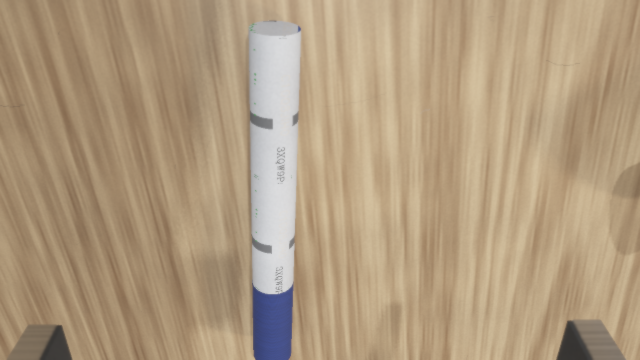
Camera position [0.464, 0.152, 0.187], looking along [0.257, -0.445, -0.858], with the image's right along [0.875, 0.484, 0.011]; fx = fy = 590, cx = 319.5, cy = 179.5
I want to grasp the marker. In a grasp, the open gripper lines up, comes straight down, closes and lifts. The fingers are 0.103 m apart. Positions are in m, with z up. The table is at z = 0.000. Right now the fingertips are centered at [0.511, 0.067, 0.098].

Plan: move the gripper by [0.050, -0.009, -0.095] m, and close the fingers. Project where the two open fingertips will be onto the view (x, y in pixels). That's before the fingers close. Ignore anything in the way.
[284, 223] and [555, 221]

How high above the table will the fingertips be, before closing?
0.004 m

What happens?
A finger hits the marker on the way in.

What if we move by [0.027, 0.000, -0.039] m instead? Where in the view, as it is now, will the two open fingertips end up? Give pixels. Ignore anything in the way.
[216, 283] and [583, 280]
